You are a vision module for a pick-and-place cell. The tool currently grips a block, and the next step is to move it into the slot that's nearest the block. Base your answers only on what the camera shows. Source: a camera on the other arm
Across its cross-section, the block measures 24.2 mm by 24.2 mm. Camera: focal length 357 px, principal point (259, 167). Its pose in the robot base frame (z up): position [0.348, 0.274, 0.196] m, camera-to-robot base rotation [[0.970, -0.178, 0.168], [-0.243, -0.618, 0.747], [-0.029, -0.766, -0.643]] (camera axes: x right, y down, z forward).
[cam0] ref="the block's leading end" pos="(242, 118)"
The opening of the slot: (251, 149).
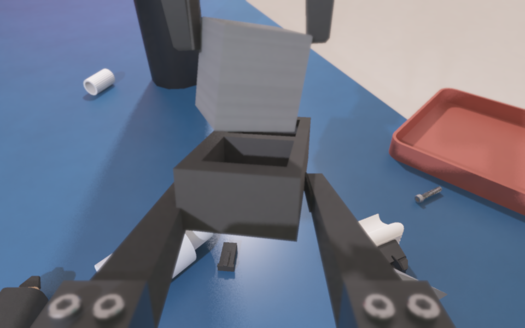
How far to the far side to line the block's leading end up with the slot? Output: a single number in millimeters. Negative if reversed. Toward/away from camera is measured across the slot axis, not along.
+2.9

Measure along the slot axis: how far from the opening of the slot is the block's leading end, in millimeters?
11.2 mm

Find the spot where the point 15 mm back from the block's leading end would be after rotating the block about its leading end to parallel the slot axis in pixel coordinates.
(241, 68)

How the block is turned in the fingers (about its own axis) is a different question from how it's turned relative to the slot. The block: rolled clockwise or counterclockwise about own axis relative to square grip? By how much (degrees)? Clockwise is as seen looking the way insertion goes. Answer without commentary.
Counterclockwise, 32 deg

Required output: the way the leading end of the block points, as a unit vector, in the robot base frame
[-0.23, -0.22, -0.95]

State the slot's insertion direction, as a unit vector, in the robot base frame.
[-0.11, -0.30, -0.95]

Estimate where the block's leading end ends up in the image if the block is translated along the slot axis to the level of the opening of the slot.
(242, 152)

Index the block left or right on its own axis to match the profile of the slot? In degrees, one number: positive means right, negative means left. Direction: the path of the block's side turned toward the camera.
-31

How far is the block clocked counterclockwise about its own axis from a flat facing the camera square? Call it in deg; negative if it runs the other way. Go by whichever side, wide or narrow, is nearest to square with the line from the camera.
+21

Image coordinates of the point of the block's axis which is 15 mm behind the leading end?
(248, 69)

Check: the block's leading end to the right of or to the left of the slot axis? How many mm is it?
Left, 2.9 mm

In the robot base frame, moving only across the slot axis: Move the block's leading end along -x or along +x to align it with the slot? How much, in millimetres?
+x, 3.4 mm

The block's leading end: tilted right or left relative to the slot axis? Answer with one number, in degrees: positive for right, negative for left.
-8

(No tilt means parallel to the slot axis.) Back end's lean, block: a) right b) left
a
